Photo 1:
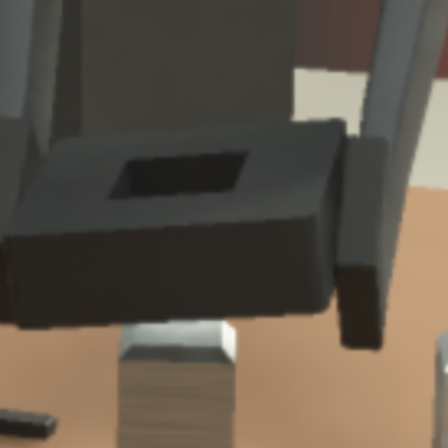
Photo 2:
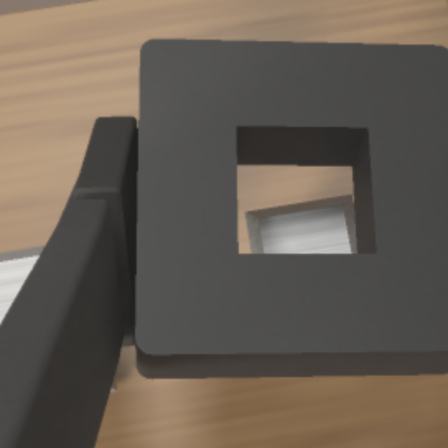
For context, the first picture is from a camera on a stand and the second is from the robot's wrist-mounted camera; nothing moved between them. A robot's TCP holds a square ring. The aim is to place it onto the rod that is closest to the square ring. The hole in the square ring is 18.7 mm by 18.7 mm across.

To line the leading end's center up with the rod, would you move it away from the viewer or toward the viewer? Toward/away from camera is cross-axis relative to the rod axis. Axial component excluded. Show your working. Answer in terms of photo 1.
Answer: Photo 1: leading end at (190, 267), rod at (177, 332)
Photo 2: leading end at (293, 224), rod at (307, 252)
Let g be the gap along the axis, d the offset away from photo 1's camera, and s the offset to the right in photo 1
s ≈ 1.8 mm
In photo 1 it looks 9.7 mm out along the axis: 0.96 g + 0.29 d = 9.7
In photo 2 it looks 4.2 mm out along the axis: 0.22 g - 0.96 d - 0.16 s = 4.2
Solving: g = 10.8 mm, d = -2.2 mm
Answer: away
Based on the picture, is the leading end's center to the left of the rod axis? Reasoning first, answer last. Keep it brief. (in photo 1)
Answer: Leading end at (190, 267), rod at (177, 332)
Gap along the axis ≈ 10.9 mm
Pushed straight on, it lands at (189, 337)
Its miss has a component of 11.7 px to the right
Scale that way ≈ 6.66 px/mm
Offset = 11.7 / 6.66 = 1.8 mm
Answer: no
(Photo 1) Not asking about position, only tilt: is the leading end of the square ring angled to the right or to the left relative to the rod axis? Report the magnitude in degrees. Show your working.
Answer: Leading end at (190, 267)
10 mm back along its center line: (182, 204)
If it were straight, that would be at (192, 203)
The difference has a component of 9.5 px to the left
At about 6.75 px/mm, that's 9.5 / 6.75 = 1.4 mm
Its rear end leans asin(1.4 / 10) = 8° that way, so its leading end points to the right
Answer: right, 8 degrees
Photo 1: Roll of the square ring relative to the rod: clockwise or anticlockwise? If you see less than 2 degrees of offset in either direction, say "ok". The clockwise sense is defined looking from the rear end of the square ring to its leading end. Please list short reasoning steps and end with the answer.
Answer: Across its leading end, its midline runs from (42, 276) to (343, 258)
Matched to the rod, that would run from (40, 283) to (344, 251)
So it's rolled about 8° clockwise
Answer: clockwise
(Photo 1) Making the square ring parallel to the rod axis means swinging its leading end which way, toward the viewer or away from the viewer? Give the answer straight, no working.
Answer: toward
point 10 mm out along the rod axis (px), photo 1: (179, 268)
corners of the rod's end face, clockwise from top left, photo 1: (134, 318), (222, 321), (222, 346), (131, 344)
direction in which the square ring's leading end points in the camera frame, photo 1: [0.16, 0.95, 0.27]
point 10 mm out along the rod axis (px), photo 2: (307, 237)
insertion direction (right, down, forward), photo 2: [-0.01, 0.31, 0.95]
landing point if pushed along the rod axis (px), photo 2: (294, 241)
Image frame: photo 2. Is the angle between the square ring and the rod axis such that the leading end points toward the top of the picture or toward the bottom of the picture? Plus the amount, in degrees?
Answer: down, 5 degrees
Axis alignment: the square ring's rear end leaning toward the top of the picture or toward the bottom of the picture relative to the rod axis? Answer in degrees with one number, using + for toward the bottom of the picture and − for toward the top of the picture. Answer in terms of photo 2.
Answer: -5
